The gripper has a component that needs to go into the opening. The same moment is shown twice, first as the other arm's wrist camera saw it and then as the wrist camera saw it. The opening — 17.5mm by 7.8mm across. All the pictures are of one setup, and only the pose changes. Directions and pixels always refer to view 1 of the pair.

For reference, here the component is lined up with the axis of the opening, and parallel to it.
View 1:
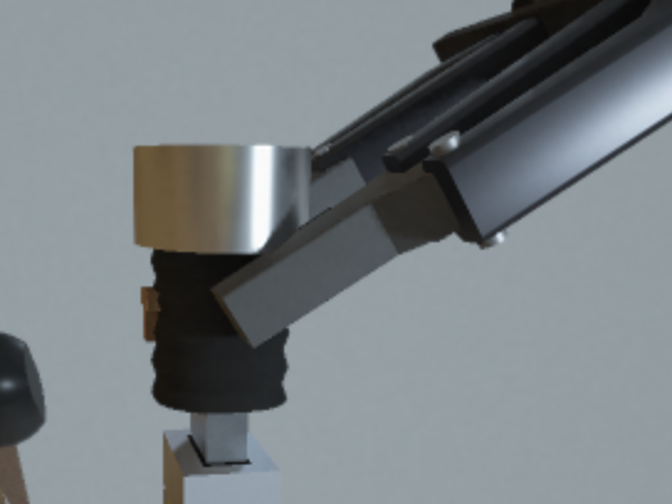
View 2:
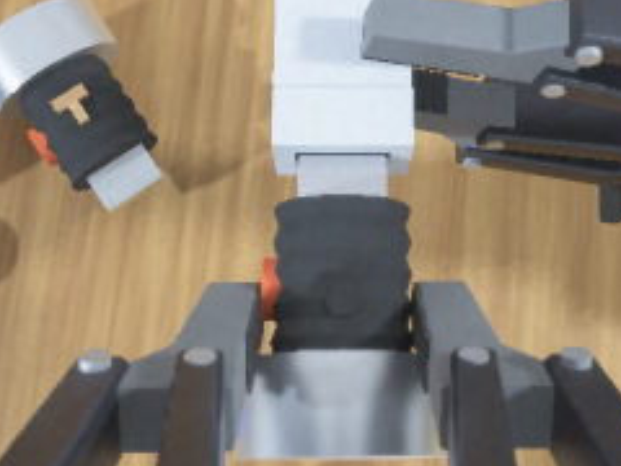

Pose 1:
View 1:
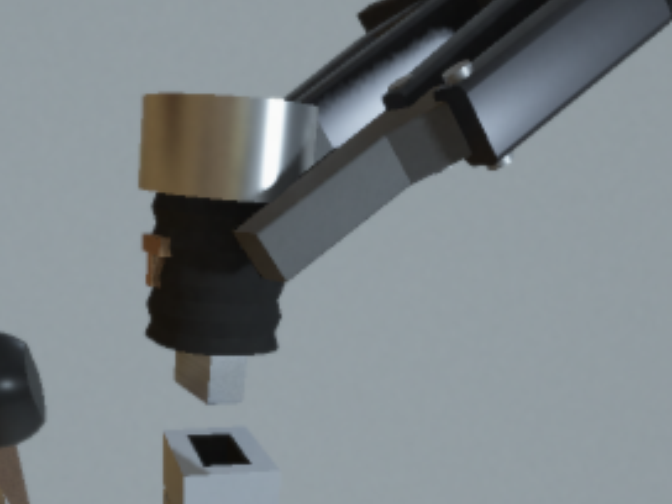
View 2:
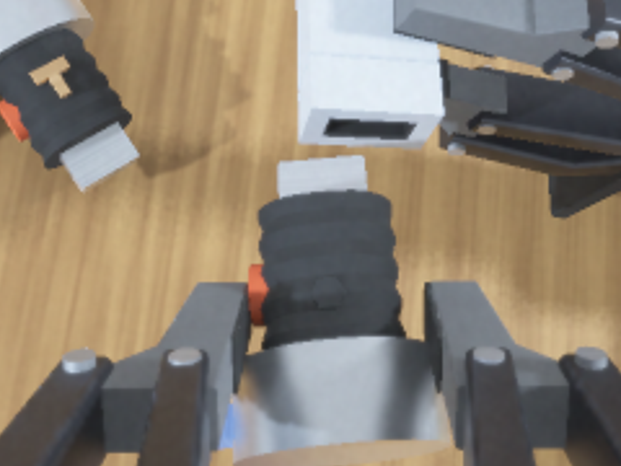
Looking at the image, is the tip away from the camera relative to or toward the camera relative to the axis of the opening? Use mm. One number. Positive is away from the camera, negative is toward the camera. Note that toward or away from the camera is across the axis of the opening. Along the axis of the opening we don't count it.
10.0
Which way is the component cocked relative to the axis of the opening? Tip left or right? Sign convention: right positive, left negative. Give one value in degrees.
-4
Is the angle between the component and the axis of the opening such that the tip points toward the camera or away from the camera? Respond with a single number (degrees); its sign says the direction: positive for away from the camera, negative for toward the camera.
1
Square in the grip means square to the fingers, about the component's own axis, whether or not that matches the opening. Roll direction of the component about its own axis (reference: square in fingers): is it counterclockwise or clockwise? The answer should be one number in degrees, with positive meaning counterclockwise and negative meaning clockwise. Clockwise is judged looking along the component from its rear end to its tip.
3
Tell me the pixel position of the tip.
[207, 392]
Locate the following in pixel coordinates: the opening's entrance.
[217, 449]
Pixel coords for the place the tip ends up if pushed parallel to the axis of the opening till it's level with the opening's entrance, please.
[206, 433]
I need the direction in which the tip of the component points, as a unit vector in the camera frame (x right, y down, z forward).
[-0.08, 0.96, 0.27]

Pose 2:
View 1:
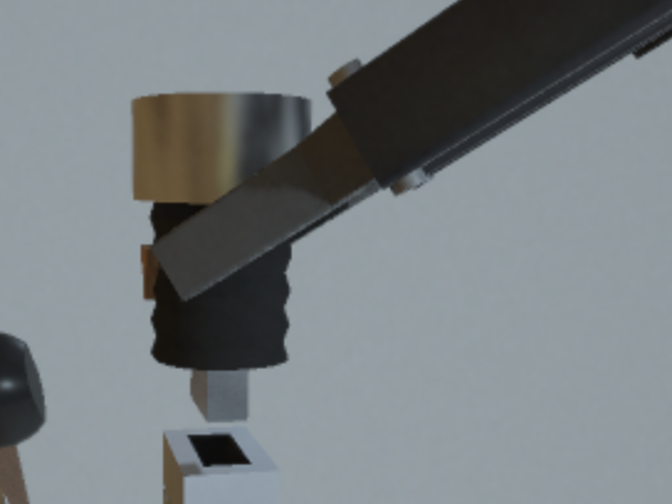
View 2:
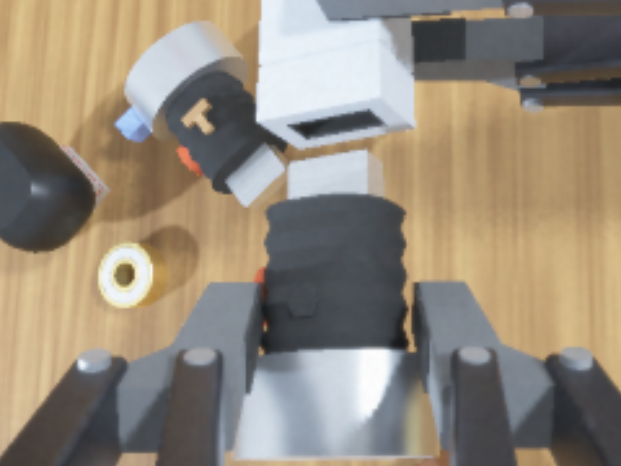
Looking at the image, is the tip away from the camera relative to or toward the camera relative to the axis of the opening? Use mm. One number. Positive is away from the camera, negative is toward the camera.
0.1
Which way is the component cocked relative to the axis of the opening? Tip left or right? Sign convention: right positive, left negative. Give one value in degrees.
0
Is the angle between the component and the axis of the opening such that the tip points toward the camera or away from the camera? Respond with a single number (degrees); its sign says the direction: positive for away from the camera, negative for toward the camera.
0
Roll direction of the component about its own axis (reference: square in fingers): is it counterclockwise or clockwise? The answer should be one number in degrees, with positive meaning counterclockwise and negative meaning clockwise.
27
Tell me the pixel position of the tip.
[218, 409]
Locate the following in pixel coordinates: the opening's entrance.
[217, 449]
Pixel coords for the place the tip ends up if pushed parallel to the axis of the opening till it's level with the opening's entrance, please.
[217, 448]
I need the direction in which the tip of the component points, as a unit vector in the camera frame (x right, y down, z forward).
[-0.01, 0.97, 0.25]

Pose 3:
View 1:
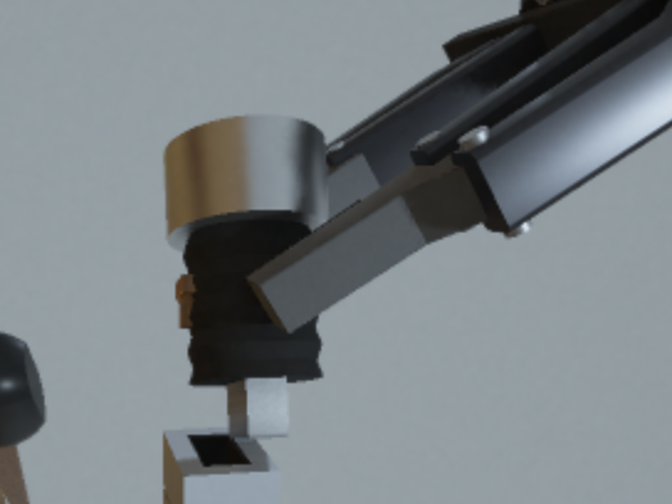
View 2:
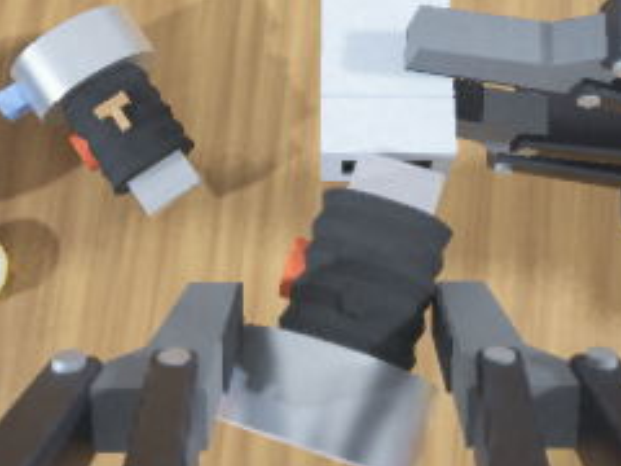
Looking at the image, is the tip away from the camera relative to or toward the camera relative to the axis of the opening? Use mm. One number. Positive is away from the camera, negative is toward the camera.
-1.0
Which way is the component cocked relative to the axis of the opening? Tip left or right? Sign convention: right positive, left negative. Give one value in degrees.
4
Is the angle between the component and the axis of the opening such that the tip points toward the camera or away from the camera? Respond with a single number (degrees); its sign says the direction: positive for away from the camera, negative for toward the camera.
-18
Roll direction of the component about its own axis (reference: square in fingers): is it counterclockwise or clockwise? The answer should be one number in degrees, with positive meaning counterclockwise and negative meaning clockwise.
0
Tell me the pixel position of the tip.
[257, 438]
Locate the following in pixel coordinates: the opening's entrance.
[217, 449]
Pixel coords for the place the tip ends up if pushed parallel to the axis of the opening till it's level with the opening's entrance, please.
[257, 451]
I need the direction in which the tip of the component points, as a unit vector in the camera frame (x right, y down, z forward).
[0.05, 1.00, -0.06]

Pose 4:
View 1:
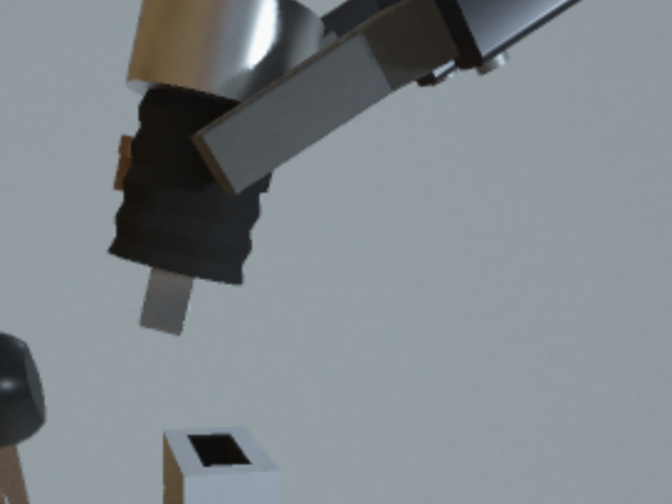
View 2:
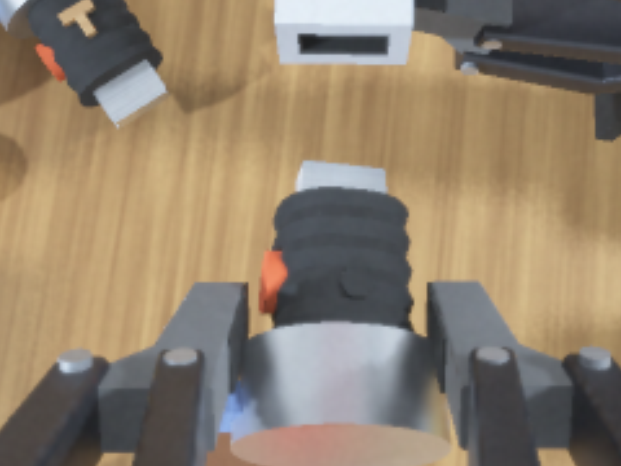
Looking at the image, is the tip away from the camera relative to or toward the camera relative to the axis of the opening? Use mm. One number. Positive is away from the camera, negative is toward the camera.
-1.2
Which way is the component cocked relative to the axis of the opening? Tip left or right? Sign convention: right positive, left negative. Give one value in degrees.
-13
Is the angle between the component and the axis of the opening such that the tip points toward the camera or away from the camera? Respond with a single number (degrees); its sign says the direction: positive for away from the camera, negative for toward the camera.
-2
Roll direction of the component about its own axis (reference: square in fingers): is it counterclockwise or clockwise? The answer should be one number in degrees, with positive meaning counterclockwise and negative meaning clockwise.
-12
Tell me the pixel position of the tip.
[163, 324]
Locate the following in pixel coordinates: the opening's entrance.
[217, 449]
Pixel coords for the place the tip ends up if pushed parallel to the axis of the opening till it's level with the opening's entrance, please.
[163, 450]
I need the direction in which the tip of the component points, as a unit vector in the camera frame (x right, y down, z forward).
[-0.24, 0.95, 0.20]

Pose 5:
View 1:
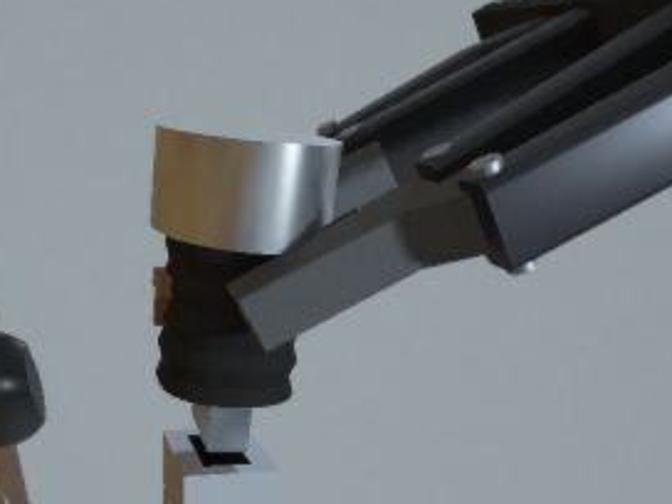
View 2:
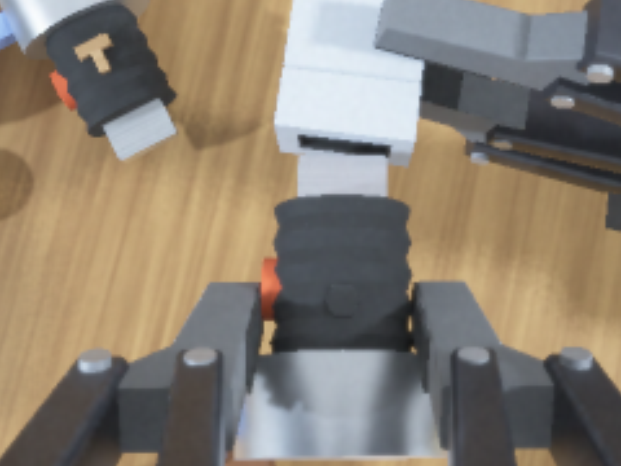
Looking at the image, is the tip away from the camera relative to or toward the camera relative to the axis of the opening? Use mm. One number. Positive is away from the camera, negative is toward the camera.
0.0
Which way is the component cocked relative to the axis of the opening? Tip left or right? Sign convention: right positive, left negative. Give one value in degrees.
-5
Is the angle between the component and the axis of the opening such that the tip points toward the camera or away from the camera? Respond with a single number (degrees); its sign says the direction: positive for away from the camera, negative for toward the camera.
6
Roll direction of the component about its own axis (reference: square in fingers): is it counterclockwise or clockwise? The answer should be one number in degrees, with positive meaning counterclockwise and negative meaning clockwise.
0
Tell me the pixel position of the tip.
[217, 433]
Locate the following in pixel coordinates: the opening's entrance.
[217, 449]
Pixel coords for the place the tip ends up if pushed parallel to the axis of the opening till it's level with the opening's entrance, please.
[217, 448]
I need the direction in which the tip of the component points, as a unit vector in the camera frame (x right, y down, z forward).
[-0.09, 0.93, 0.35]
